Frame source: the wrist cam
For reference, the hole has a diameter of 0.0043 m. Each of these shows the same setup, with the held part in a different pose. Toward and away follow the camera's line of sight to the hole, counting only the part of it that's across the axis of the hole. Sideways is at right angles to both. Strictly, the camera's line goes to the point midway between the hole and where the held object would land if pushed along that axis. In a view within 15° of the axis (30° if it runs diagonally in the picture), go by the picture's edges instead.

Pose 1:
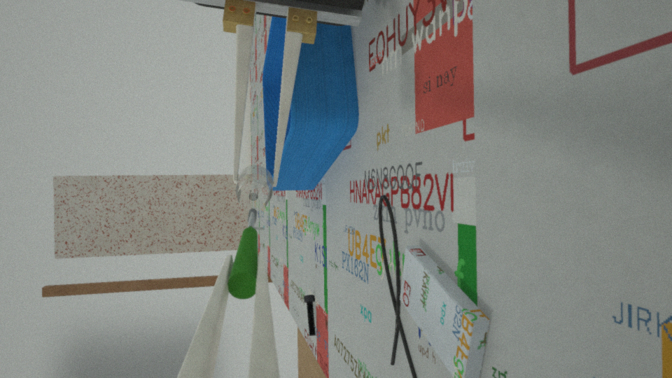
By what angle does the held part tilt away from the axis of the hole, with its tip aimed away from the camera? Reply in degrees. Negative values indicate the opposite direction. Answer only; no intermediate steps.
0.0
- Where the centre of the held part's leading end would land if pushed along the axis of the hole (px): (254, 199)
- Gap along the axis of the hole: 0.0154 m

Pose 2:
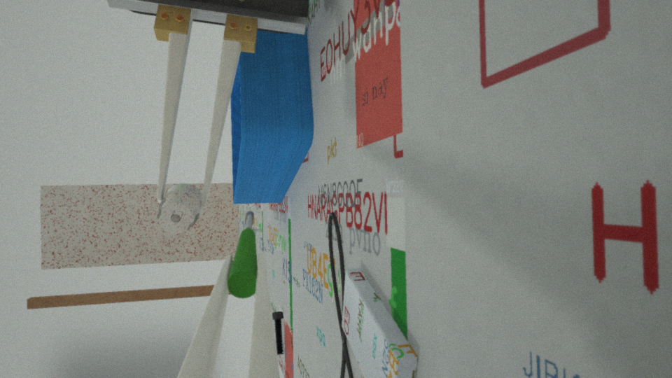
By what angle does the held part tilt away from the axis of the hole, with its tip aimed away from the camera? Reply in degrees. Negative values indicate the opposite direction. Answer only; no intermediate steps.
+0.9
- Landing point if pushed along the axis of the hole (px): (250, 214)
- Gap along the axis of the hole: 0.0002 m

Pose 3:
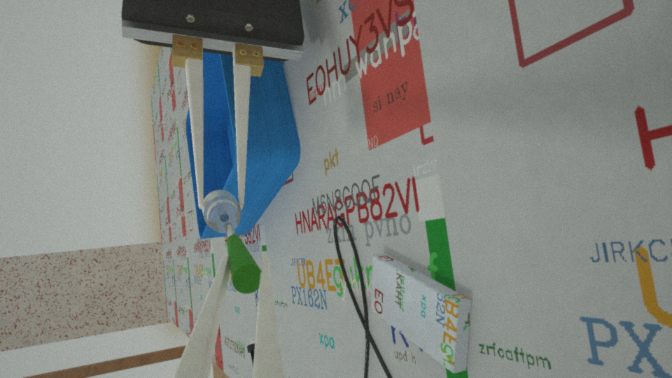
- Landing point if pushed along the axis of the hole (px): (224, 217)
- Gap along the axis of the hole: 0.0145 m

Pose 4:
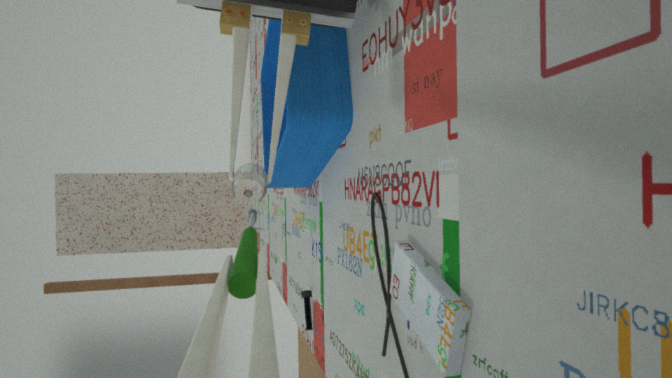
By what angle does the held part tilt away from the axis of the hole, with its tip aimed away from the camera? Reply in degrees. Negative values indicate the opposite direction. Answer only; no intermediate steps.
+0.7
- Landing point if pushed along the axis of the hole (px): (255, 193)
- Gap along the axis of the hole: 0.0254 m

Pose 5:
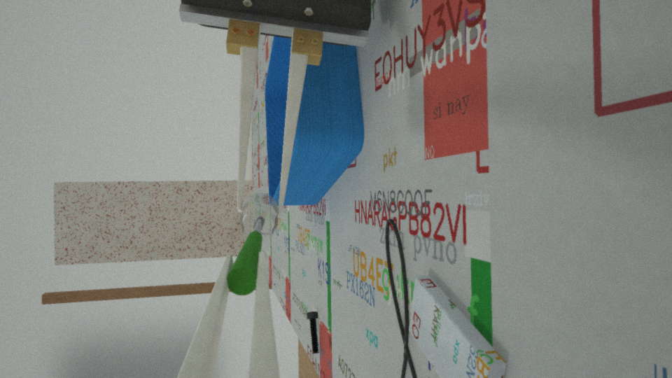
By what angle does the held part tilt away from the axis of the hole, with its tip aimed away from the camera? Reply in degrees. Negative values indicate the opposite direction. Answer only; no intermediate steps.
+4.4
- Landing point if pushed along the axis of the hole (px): (260, 217)
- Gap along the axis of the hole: 0.0036 m

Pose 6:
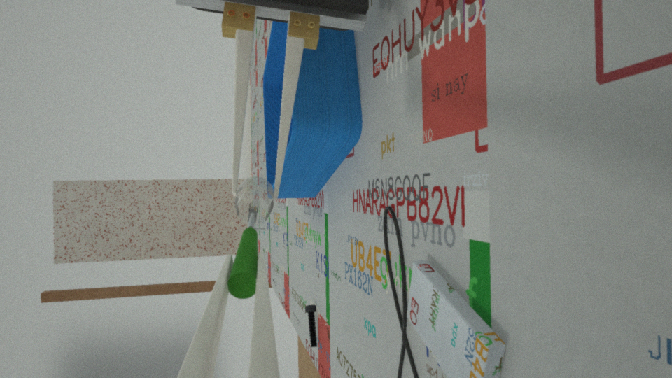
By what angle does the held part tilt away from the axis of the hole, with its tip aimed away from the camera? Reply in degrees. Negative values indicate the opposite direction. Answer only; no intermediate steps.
0.0
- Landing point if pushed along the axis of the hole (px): (253, 210)
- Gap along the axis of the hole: 0.0029 m

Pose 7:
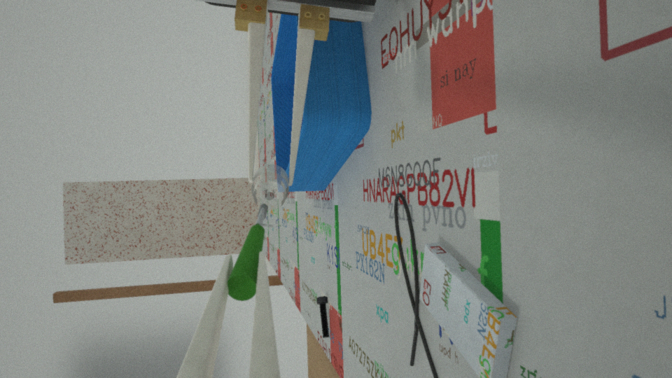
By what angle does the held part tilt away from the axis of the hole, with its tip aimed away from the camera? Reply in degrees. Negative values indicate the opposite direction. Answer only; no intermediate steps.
-3.8
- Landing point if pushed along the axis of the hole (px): (265, 198)
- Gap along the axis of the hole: 0.0115 m
